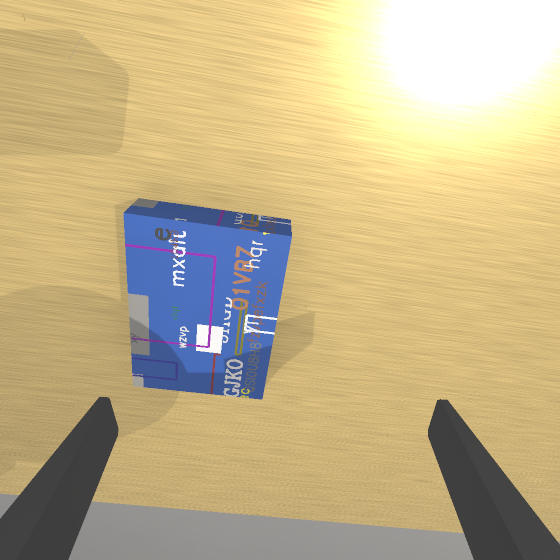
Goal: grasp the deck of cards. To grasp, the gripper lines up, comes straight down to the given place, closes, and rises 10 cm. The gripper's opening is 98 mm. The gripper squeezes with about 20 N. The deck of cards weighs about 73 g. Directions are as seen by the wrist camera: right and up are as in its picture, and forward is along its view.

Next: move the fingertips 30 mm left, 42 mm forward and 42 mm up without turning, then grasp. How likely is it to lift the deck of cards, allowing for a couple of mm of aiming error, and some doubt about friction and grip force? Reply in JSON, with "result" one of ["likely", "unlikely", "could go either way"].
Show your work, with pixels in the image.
Open fingertips: (86, 277) and (320, 279)
Their height above the table: 9 mm
Way in: clear.
The fingers overlap it by 8 mm from their tips.
Width at the pads: 63 mm
Once gripped, the pads press on it about 5° from head-on.
Weight: about 73 g
Center of mass: (206, 308), 16 mm horizontally from the middle of where it's gripped
The pads can hold that.
Answer: {"result": "likely"}

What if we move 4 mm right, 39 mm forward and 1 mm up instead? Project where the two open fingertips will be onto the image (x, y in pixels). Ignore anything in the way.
(165, 376) and (404, 378)

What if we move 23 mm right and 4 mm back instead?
(185, 418) and (513, 420)

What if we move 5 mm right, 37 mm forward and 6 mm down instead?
(166, 396) and (407, 398)

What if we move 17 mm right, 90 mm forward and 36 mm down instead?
(218, 420) and (398, 421)

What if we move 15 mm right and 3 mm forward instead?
(165, 409) and (474, 411)

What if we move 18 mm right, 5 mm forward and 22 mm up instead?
(177, 338) and (480, 340)
